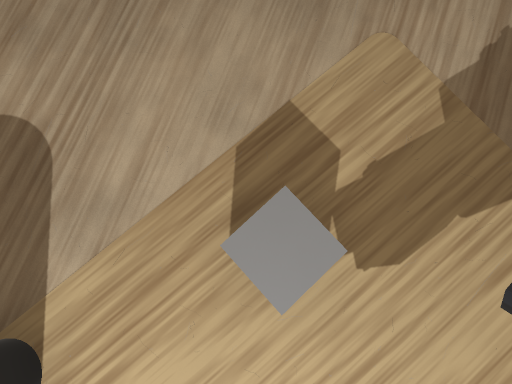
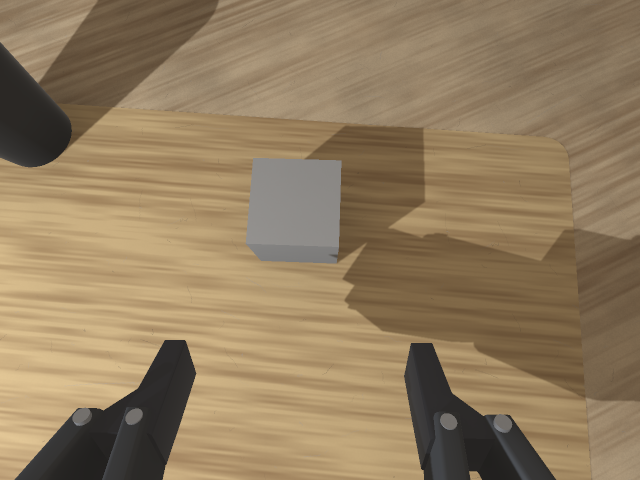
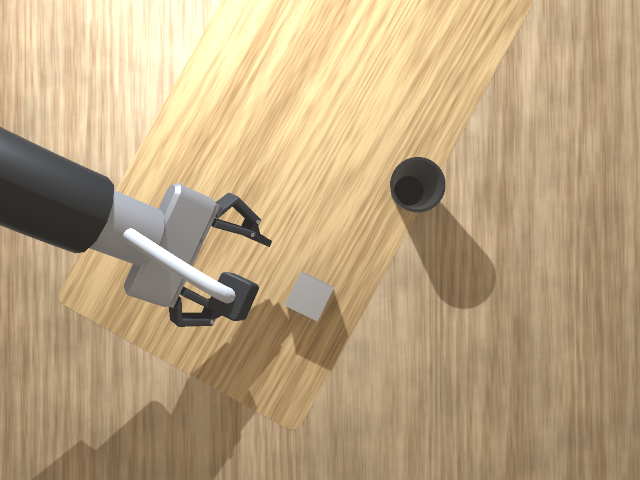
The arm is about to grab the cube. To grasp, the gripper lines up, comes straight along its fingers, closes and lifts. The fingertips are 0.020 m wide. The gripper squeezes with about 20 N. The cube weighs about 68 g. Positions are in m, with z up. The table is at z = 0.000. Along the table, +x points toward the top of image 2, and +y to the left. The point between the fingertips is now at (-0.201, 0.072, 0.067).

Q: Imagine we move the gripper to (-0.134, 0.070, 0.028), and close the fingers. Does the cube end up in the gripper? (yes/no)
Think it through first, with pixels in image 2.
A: Open fingertips: (231, 213) and (387, 214)
Their height above the table: 0.028 m
Way in: clear.
The fingers overlap it by 0.024 m from their tips.
Width at the pads: 0.042 m
Once gripped, the pads press on it head-on.
Weight: about 68 g
Center of mass: (298, 214)
The pads can hold that.
Answer: yes

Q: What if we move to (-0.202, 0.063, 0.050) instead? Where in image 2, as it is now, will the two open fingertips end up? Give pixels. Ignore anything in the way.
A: (226, 357) and (420, 360)

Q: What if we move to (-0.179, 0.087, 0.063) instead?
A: (159, 296) and (361, 298)

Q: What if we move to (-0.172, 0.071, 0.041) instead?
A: (218, 285) and (394, 287)
